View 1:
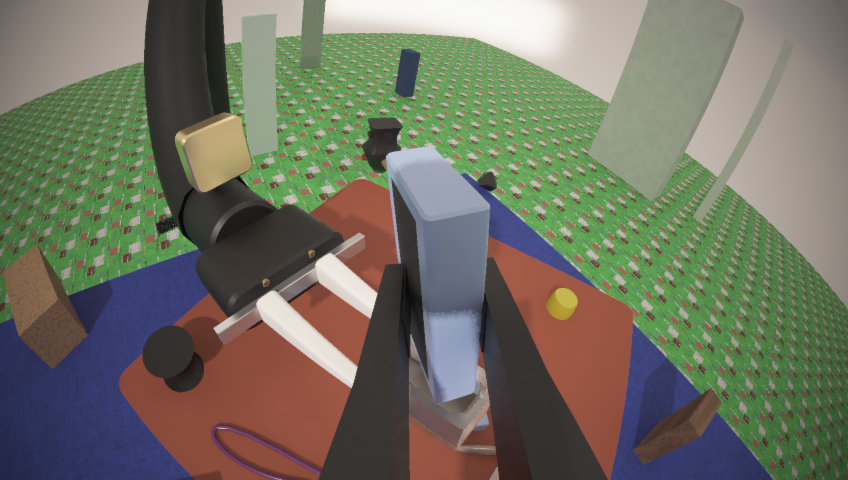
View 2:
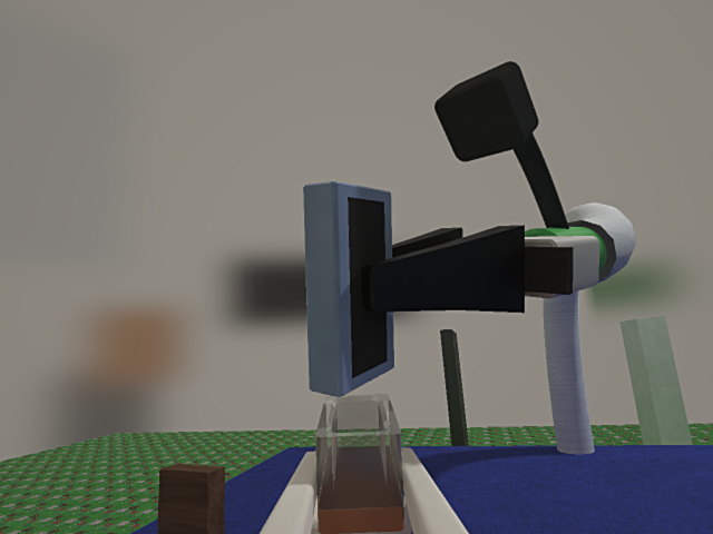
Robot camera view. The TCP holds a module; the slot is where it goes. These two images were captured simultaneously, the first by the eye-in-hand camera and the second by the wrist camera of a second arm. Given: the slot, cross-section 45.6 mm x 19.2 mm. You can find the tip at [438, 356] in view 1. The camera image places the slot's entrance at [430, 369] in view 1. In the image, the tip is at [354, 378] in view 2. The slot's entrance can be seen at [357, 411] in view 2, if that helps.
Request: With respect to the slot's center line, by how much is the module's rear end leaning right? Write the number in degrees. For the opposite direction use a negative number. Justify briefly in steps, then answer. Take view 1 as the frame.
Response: Tip at [438, 356]
50 mm back along its center line: [433, 257]
If it were straight, that would be at [450, 264]
The difference has a component of 17.9 px left
At about 3.37 px/mm, that's 17.9 / 3.37 = 5.3 mm
Its rear end leans asin(5.3 / 50) = 6° that way, so its tip points right
=> -6
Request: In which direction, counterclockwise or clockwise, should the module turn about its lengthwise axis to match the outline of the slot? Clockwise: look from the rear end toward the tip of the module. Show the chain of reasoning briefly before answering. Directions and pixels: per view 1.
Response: Across its tip, its midline runs from [421, 361] to [454, 351]
Matched to the slot, that would run from [427, 368] to [448, 345]
So it's rolled about 35° clockwise
=> counterclockwise
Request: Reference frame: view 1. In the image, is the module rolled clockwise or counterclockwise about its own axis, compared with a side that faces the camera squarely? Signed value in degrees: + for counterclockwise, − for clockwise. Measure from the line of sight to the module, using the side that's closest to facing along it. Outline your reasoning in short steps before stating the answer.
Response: Across its tip, its midline runs from [421, 361] to [454, 351]
Square to the camera, that would run from [420, 357] to [455, 355]
So it's rolled about 17° counterclockwise
=> +17
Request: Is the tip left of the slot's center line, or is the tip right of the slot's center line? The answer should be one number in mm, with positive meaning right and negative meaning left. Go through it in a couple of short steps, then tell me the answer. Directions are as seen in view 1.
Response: Tip at [438, 356], slot at [430, 369]
Gap along the axis ≈ 12.6 mm
Pushed straight in, it lands at [435, 371]
Its miss has a component of 6.1 px right
Scale that way ≈ 2.35 px/mm
Offset = 6.1 / 2.35 = 2.6 mm
=> +2.6
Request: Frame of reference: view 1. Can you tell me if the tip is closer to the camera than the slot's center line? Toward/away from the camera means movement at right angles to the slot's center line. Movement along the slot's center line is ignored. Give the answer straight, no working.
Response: yes
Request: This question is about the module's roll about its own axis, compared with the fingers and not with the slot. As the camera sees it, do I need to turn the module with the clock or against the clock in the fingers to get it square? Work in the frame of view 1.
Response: with
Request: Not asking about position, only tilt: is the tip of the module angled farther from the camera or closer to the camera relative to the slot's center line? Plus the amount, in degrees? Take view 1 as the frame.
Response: closer, 3°
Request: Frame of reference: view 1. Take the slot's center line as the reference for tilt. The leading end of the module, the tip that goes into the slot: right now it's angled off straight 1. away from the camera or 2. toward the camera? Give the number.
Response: 2
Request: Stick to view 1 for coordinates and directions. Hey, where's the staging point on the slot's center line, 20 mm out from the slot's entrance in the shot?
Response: [433, 343]
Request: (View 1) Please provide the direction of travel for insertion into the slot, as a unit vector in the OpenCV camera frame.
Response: [-0.04, 0.78, 0.62]
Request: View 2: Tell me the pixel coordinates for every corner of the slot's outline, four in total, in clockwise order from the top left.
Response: [336, 398], [378, 396], [385, 429], [330, 431]
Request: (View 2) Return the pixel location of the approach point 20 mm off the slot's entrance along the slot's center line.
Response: [355, 361]
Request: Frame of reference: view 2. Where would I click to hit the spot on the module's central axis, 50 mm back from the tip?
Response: [352, 256]
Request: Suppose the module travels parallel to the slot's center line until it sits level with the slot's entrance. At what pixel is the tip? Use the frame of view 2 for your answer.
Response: [356, 409]
